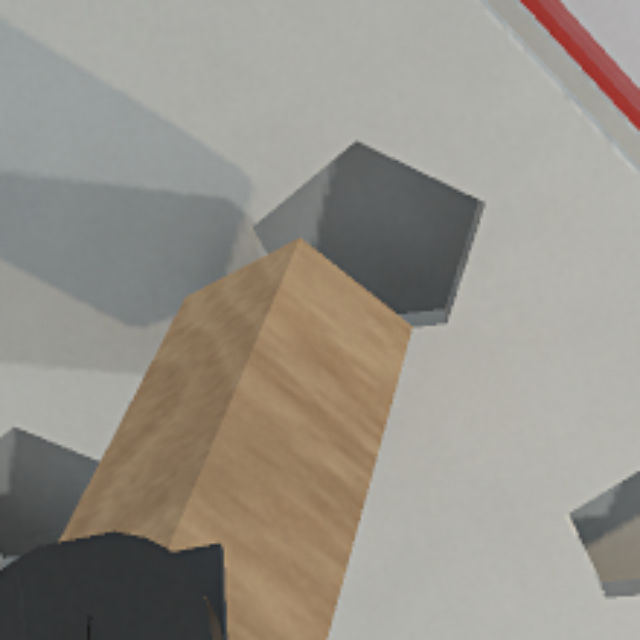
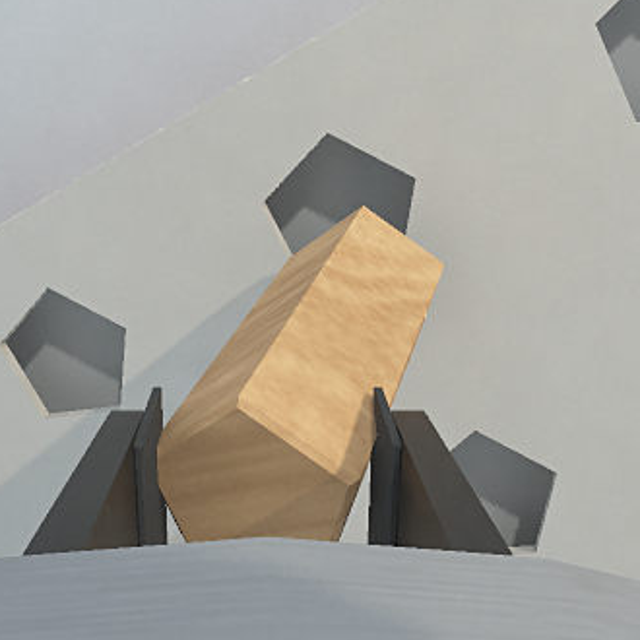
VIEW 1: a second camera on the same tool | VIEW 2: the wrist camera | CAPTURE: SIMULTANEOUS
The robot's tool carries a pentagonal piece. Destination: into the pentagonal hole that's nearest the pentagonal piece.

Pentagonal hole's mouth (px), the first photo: [367, 250]
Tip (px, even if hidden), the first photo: [296, 339]
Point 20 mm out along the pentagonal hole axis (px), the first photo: [375, 347]
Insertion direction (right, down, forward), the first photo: [0.08, -0.63, 0.77]
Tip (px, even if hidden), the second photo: [366, 283]
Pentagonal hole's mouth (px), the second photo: [340, 217]
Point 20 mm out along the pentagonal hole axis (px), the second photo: [323, 236]
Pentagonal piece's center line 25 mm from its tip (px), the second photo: [332, 347]
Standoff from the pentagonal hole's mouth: 6.8 mm
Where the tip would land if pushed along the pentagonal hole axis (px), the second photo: [371, 275]
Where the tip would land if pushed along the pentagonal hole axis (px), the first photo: [296, 307]
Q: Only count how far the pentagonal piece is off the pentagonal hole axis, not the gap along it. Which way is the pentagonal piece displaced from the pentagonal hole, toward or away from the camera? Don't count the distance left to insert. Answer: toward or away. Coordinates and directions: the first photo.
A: away
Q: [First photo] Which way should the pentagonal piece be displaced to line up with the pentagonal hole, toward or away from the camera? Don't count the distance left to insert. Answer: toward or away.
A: toward
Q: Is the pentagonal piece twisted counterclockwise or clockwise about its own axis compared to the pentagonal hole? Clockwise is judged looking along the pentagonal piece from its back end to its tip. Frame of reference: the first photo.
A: Clockwise
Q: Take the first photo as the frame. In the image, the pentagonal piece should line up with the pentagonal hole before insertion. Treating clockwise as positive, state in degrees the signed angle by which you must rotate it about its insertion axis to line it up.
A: -9°
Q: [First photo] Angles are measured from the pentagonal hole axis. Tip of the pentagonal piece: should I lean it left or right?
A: Left.
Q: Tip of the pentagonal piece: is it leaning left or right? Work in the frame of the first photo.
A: Right.
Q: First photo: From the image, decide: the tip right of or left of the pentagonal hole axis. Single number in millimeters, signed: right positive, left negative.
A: -8.9
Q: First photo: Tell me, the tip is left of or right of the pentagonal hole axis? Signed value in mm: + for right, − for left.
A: -8.9
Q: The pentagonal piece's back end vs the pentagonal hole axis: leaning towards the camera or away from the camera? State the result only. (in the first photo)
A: Towards
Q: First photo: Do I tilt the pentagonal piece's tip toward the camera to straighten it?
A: Yes.
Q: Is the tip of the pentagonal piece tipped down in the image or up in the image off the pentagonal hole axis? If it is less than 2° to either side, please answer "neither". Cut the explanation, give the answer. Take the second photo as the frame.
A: Up
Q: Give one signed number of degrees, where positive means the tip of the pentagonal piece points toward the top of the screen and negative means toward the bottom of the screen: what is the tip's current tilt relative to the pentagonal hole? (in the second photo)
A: 11
